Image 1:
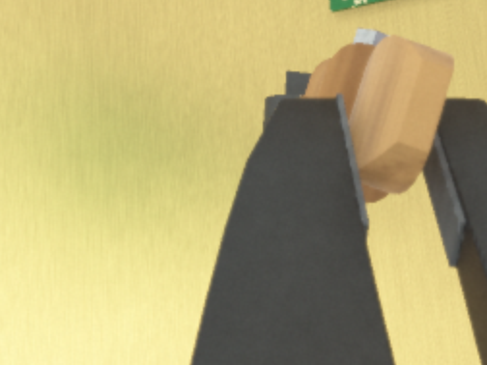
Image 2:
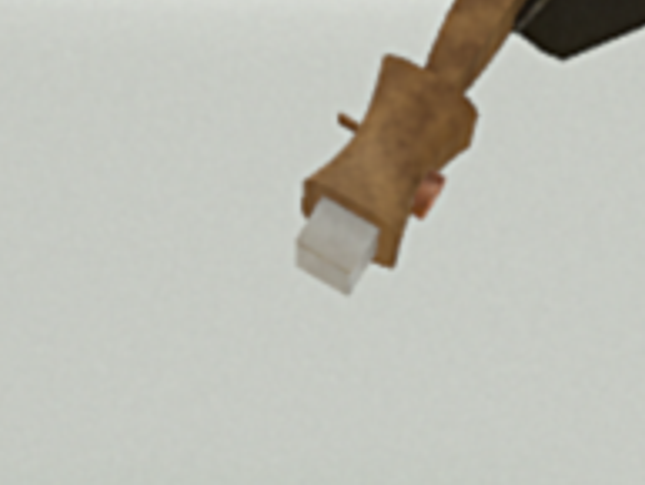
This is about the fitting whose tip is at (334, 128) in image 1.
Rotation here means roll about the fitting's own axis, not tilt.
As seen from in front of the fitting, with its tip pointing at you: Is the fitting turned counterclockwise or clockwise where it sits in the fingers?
Counterclockwise
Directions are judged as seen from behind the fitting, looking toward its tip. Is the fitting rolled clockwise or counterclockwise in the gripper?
Clockwise
